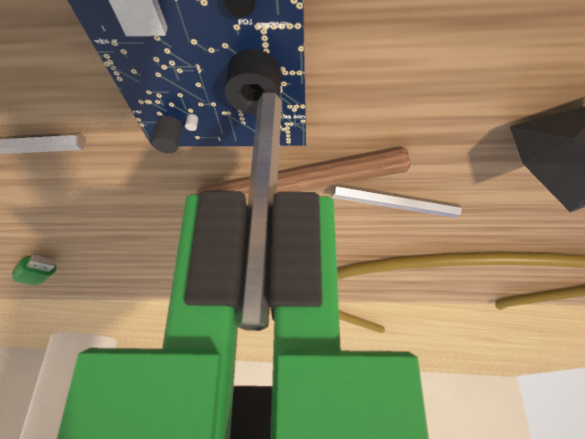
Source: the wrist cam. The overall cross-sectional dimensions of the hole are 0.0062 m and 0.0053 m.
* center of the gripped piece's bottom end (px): (270, 99)
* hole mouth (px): (252, 95)
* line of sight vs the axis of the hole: 46 degrees
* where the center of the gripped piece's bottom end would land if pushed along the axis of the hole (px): (270, 99)
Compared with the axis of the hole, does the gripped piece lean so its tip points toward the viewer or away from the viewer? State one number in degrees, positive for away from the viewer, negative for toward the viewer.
2
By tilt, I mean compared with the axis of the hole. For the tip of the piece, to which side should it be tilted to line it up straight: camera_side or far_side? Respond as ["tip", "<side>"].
["tip", "camera_side"]
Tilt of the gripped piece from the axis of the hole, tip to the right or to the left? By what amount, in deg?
0 degrees
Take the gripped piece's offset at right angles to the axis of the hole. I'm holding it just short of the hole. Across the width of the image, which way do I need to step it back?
To the left.
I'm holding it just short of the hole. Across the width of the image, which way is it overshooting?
To the right.
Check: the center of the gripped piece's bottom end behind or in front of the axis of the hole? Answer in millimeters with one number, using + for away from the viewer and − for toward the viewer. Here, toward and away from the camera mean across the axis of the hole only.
1
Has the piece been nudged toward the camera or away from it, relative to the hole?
Away from it
